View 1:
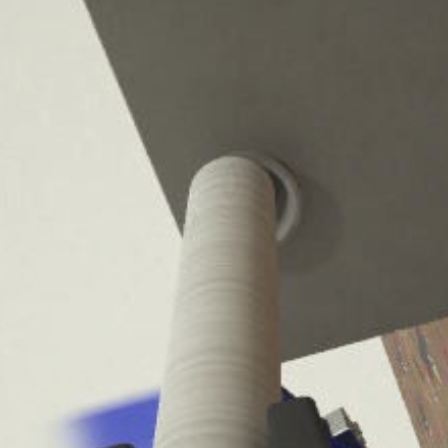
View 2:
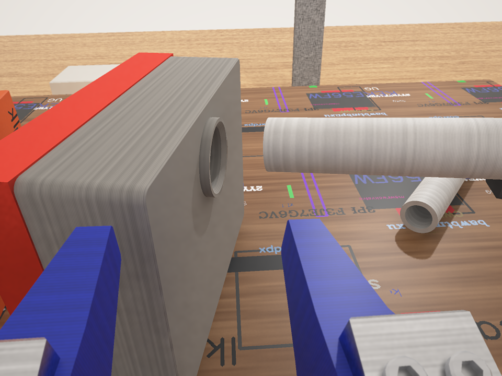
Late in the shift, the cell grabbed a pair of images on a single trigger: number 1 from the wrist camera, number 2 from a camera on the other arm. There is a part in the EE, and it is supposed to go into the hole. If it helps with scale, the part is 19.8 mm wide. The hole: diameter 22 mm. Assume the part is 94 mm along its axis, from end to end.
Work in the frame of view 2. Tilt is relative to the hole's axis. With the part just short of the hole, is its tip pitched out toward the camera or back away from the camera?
Back away from the camera

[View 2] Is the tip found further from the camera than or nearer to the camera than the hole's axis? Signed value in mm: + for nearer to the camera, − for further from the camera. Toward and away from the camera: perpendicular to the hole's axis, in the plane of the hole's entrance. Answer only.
-9.4

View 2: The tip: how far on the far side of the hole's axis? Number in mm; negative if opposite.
9.4

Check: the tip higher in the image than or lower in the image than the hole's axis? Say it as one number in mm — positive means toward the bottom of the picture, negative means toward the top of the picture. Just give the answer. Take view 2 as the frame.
-5.7
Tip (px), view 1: x=232, y=197
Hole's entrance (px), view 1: x=246, y=208
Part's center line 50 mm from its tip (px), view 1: x=224, y=338
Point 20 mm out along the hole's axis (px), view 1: x=250, y=245
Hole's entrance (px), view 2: x=219, y=157
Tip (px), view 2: x=268, y=144
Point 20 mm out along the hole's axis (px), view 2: x=275, y=161
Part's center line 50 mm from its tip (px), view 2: x=413, y=147
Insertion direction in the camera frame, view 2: [-0.99, -0.07, 0.14]
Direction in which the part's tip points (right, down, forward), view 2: [-0.97, -0.04, 0.24]
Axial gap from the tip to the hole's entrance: 16.2 mm
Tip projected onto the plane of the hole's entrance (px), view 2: x=225, y=142
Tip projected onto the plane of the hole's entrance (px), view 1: x=230, y=170
